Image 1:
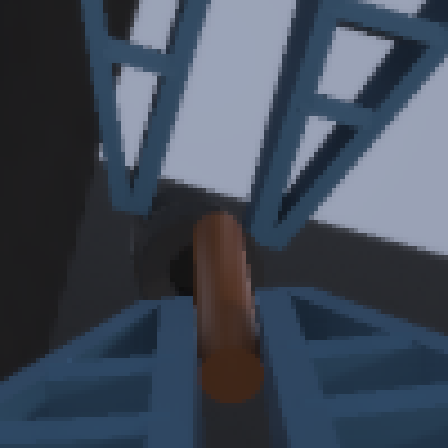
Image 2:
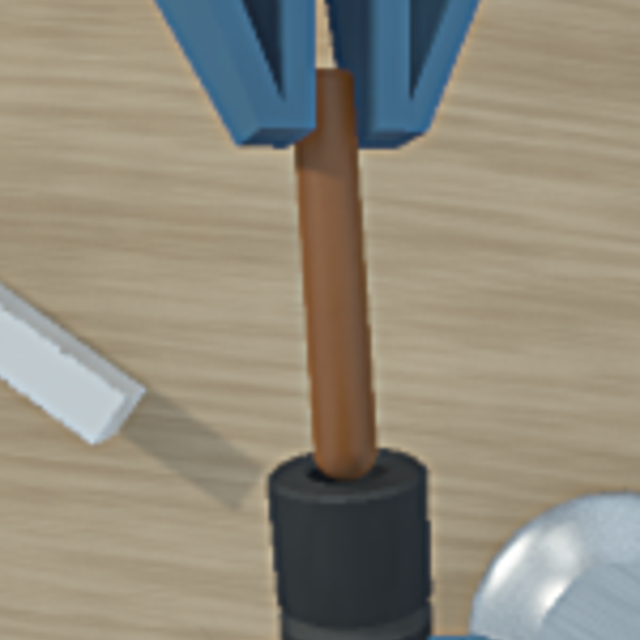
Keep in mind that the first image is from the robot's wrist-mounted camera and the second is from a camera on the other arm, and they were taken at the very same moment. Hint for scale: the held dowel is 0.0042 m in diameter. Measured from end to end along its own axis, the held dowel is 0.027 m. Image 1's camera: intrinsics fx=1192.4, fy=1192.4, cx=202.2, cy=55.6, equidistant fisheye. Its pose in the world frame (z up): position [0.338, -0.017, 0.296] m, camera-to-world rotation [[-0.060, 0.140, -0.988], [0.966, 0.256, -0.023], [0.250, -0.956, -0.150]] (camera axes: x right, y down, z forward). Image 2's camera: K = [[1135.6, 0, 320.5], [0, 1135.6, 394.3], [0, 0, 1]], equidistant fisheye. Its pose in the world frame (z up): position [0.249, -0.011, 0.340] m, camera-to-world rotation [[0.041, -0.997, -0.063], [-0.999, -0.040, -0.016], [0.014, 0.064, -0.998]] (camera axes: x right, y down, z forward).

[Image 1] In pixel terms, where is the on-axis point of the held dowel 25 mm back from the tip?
(230, 363)

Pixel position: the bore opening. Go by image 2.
(346, 469)

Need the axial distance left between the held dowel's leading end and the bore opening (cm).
0.07 cm

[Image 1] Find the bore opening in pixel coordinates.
(202, 276)

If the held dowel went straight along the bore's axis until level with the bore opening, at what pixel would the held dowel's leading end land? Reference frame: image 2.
(348, 490)

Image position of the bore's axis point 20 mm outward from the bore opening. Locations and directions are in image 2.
(327, 177)

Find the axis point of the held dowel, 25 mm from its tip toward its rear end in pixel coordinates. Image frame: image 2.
(322, 101)

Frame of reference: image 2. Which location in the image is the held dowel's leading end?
(347, 480)

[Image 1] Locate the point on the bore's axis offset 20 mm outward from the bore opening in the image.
(228, 324)

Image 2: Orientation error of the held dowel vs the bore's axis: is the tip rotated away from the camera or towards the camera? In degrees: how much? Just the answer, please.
Towards, 14.3 degrees

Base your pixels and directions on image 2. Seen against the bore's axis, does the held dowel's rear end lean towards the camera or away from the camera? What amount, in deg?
Away, 14.3 degrees

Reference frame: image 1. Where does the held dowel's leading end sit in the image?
(216, 227)

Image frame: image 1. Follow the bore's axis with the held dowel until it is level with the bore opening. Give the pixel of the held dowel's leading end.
(215, 226)

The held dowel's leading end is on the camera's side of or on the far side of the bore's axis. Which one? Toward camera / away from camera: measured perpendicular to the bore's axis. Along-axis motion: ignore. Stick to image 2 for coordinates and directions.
Camera's side

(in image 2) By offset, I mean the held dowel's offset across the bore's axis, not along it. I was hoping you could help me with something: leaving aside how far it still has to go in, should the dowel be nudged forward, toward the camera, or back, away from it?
back

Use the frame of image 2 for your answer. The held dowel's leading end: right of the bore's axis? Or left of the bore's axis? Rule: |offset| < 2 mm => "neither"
neither

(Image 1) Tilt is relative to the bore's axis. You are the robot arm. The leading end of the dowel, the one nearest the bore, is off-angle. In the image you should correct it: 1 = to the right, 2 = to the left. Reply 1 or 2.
2
